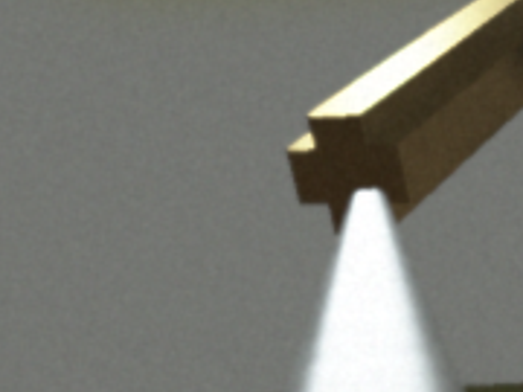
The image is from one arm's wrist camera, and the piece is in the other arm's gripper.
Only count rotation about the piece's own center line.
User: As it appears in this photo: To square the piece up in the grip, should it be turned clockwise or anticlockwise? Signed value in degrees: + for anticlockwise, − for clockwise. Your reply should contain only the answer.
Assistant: 9.7
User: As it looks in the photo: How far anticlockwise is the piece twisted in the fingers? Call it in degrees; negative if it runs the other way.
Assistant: -9.7
